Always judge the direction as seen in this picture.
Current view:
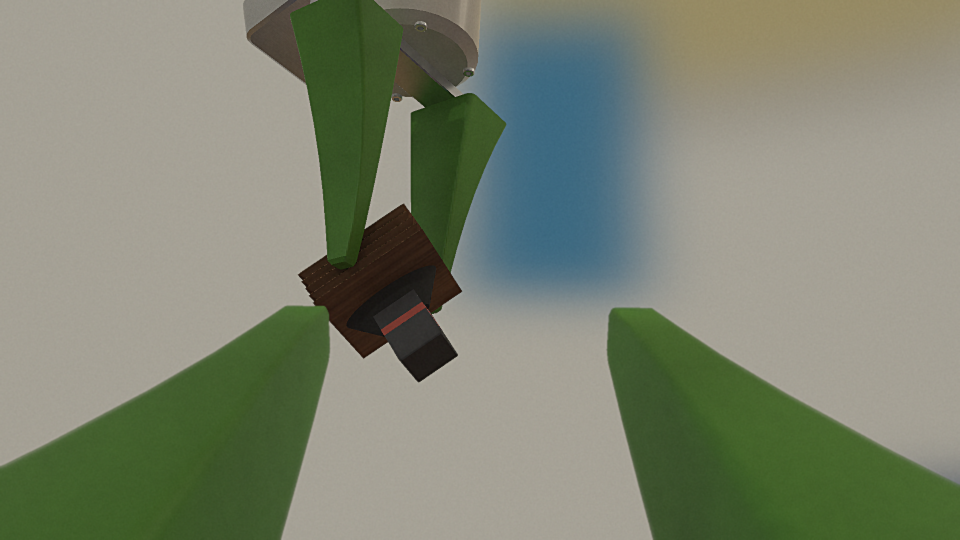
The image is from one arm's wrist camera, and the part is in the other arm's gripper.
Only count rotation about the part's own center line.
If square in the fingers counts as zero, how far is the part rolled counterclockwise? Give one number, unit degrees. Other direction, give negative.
-16
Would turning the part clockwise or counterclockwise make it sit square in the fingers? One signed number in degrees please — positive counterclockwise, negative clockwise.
16
